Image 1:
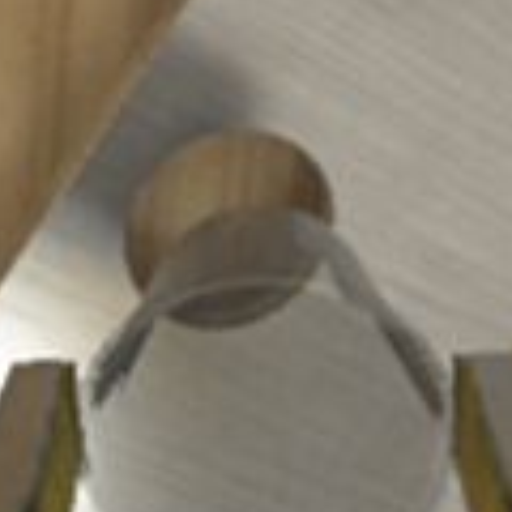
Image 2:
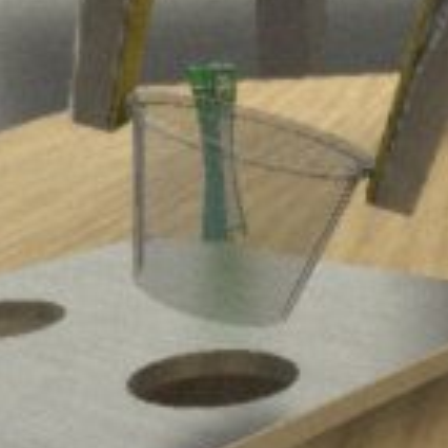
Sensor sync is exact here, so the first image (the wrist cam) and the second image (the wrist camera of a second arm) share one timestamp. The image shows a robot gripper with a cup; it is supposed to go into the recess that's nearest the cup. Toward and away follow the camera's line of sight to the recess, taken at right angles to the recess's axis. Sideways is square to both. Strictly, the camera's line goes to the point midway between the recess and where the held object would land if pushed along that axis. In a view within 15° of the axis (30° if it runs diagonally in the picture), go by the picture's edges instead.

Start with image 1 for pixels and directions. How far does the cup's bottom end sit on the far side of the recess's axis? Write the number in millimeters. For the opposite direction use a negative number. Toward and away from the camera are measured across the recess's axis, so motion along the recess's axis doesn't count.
2.4
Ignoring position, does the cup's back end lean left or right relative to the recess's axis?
Left
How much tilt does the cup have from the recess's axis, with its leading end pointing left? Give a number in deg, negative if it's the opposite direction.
-16
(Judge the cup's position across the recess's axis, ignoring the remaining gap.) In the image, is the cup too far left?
Yes
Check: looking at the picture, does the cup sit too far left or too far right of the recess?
Too far left
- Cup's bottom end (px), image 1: (261, 301)
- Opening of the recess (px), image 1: (231, 232)
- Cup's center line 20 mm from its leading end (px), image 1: (263, 381)
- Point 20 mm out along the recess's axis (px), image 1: (272, 295)
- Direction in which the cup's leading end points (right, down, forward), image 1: [0.05, -0.29, 0.96]
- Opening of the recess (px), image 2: (212, 376)
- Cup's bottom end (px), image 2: (211, 294)
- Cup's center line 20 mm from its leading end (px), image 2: (235, 197)
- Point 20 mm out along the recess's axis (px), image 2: (205, 281)
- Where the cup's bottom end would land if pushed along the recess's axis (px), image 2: (217, 372)
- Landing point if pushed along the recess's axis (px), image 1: (228, 249)
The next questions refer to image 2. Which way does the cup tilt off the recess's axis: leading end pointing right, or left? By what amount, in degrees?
Left, 18°
